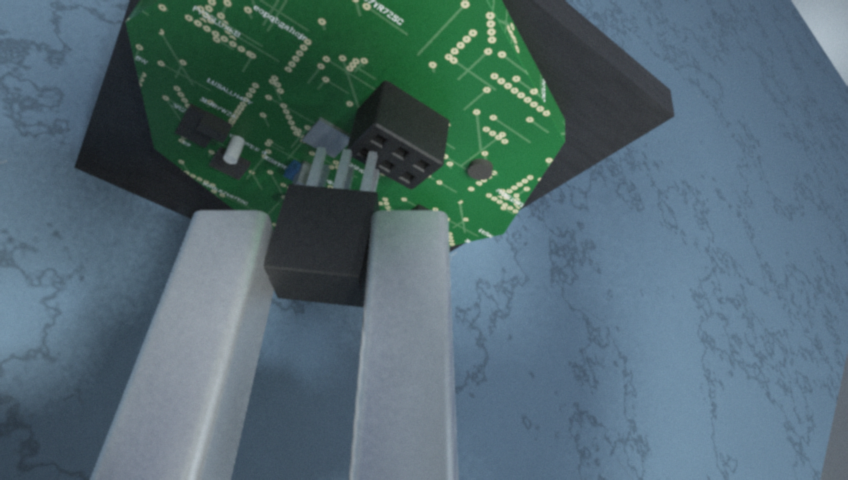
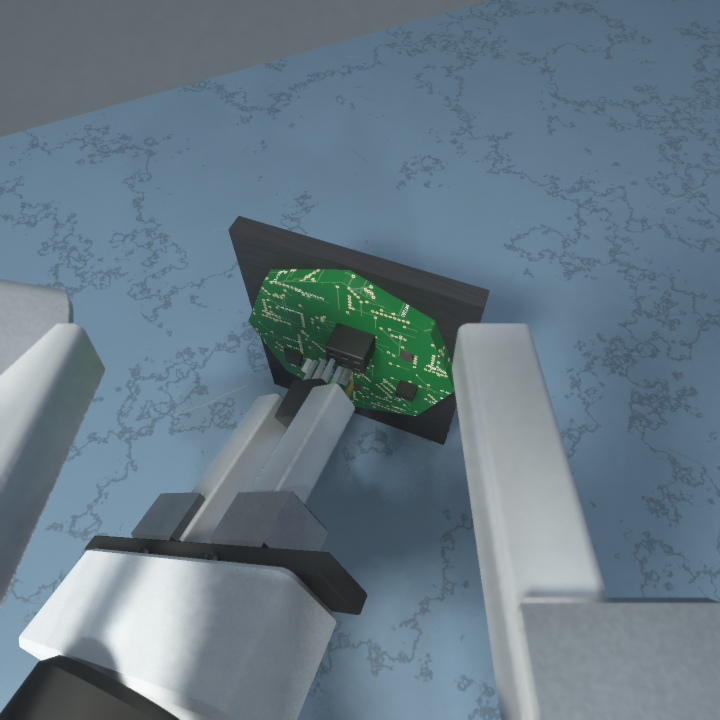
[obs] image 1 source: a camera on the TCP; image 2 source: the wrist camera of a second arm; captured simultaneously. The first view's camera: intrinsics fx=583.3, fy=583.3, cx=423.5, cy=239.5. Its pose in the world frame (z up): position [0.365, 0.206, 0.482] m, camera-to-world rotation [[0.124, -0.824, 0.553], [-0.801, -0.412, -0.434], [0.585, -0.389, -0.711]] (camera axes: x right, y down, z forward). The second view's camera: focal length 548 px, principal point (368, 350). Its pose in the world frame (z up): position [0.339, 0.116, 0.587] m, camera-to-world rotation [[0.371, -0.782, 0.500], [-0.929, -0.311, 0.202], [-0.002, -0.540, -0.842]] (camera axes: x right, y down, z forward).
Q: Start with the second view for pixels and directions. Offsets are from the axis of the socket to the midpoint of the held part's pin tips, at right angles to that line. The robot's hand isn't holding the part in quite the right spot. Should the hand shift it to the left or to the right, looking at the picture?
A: It should shift it to the right.
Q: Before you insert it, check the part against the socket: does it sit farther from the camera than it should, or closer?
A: Farther
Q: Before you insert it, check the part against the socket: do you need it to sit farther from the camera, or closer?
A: Closer
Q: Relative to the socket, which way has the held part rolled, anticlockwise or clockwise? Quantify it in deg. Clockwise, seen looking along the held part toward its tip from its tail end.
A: 37° anticlockwise
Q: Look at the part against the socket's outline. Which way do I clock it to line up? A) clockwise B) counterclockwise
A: A
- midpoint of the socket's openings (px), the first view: (394, 159)
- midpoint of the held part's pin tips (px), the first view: (349, 160)
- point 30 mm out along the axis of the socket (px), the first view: (367, 292)
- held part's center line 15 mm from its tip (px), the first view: (333, 221)
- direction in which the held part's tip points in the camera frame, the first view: [0.12, -0.82, 0.55]
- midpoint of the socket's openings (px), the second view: (344, 360)
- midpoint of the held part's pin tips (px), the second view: (328, 364)
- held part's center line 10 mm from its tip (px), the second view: (317, 384)
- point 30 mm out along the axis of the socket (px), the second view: (312, 425)
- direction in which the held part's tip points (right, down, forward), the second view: [0.37, -0.78, 0.50]
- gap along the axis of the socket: 1 mm
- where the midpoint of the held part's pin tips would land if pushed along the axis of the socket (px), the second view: (329, 362)
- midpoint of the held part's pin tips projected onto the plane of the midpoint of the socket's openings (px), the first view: (350, 156)
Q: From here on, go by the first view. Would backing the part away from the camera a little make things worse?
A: Yes
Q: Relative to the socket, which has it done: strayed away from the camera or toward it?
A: away
